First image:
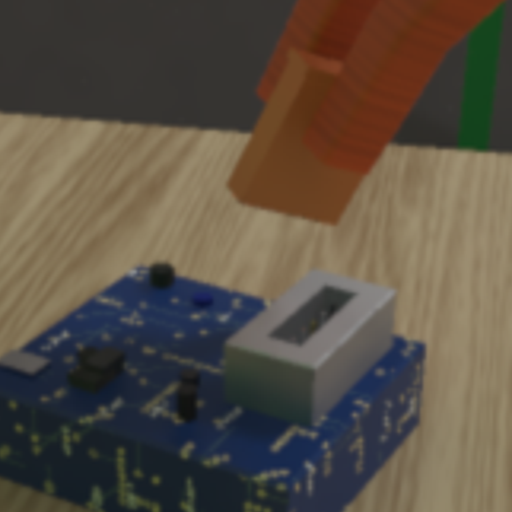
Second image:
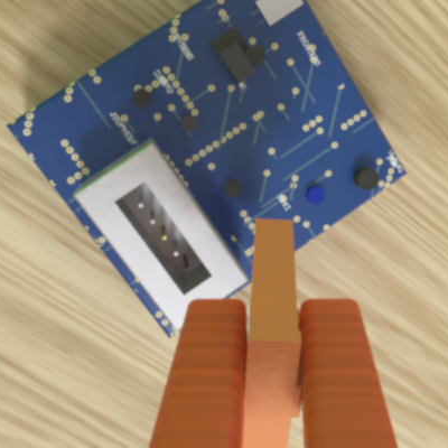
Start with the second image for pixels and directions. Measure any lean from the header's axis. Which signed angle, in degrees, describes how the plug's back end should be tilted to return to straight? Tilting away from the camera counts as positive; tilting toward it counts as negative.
-18°
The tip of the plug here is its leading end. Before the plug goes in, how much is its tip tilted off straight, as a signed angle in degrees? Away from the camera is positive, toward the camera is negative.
-18°
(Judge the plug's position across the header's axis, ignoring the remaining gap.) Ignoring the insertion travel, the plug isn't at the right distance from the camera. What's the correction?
Bring it closer to the camera.
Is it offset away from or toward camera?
Away
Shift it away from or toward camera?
Toward
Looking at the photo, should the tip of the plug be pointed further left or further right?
It should be pointed further left.
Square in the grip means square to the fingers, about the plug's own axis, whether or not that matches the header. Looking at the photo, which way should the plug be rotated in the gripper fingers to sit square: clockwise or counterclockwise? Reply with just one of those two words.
counterclockwise
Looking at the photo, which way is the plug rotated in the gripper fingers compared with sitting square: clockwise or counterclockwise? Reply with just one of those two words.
clockwise
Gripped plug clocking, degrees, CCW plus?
-4°
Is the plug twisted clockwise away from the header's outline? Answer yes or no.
Yes
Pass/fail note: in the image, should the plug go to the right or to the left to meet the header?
To the left
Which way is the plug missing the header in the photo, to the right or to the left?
It's missing it to the right.
